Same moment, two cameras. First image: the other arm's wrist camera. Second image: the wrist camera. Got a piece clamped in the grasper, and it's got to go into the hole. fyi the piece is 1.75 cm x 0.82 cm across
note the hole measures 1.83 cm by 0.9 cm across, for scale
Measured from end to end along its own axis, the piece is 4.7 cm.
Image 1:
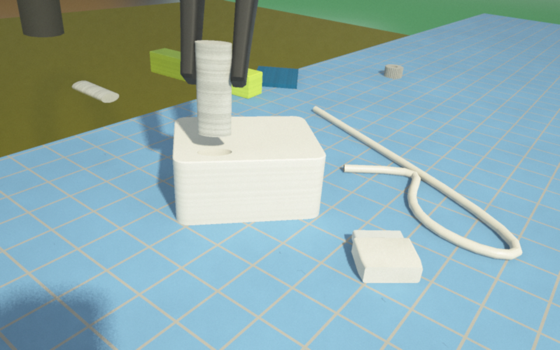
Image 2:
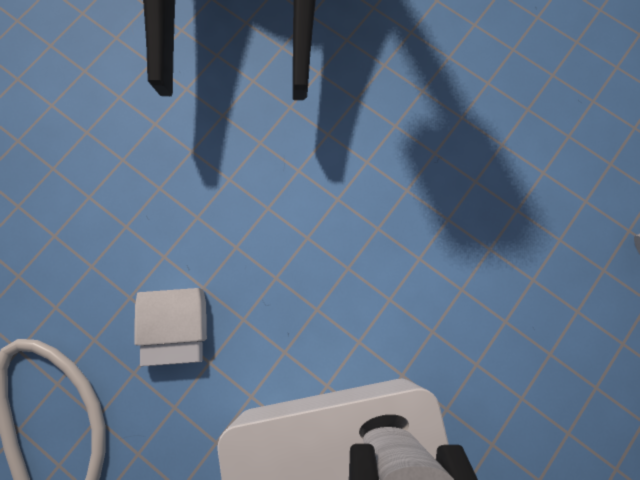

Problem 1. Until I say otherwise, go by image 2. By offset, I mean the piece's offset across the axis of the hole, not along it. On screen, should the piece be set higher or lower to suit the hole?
higher
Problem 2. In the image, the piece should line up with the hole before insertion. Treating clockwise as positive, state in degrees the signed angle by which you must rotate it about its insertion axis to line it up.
-11.6°
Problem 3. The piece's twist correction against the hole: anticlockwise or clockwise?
The twist correction is anticlockwise.
